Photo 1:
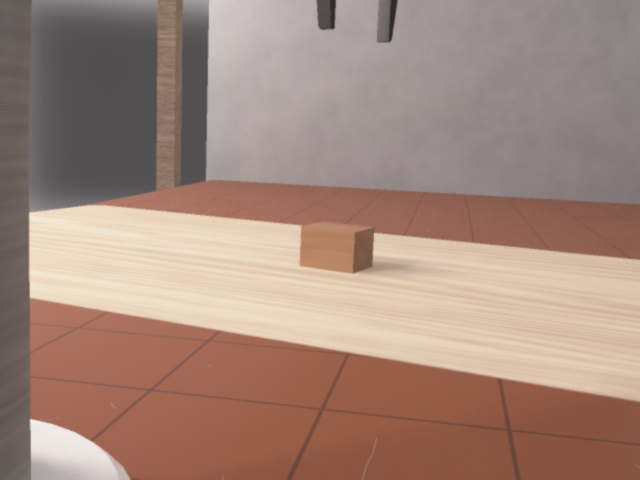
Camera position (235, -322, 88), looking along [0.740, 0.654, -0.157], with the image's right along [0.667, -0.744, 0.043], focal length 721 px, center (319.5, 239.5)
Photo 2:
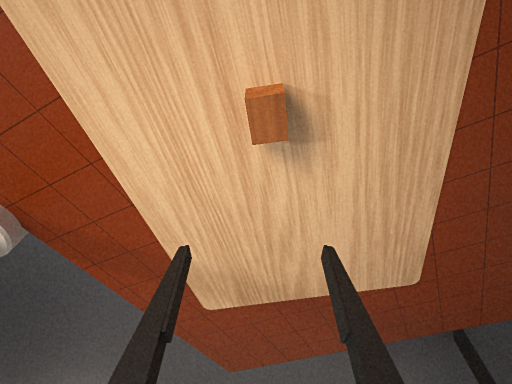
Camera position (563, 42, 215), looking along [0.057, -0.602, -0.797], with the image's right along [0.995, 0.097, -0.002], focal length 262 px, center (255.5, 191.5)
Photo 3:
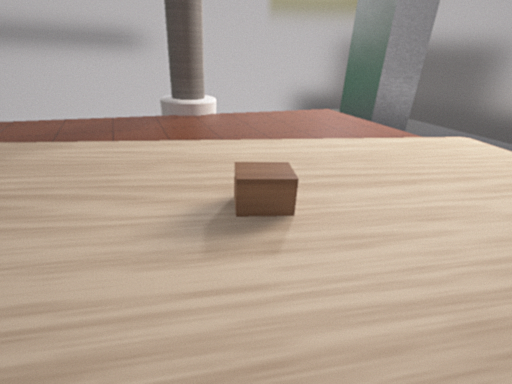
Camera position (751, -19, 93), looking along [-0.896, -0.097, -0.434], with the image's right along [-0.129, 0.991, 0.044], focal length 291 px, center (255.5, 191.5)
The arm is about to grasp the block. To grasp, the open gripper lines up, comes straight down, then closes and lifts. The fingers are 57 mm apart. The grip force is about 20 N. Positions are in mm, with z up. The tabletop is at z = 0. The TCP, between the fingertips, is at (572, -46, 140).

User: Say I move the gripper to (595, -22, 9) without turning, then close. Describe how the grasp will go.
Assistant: A finger hits the block on the way in.

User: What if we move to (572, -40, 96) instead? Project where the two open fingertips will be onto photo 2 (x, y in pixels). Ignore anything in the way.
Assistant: (206, 179) and (308, 179)

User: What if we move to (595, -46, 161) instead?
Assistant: (242, 298) and (393, 298)

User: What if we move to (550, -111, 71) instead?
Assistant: (185, 233) and (256, 234)

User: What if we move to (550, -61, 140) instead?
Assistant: (144, 269) and (267, 269)

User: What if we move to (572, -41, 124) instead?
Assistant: (197, 217) and (317, 217)

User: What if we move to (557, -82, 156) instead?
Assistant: (155, 324) and (277, 324)

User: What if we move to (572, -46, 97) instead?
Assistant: (206, 191) and (306, 191)

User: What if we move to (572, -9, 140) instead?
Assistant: (185, 180) and (348, 181)
